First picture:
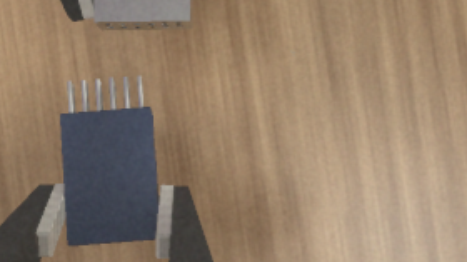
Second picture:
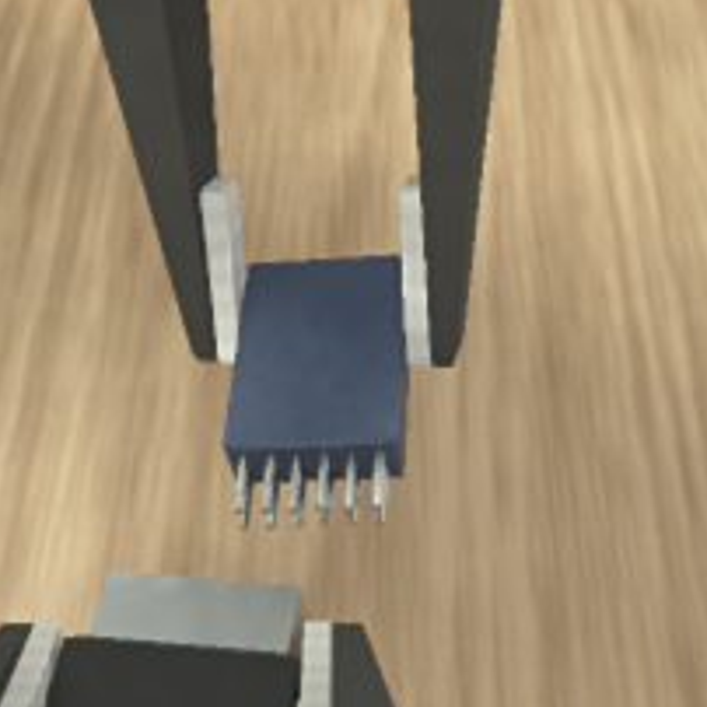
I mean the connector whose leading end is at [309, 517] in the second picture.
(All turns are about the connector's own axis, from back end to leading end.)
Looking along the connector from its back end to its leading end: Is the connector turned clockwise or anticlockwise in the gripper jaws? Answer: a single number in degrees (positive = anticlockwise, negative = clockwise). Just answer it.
0
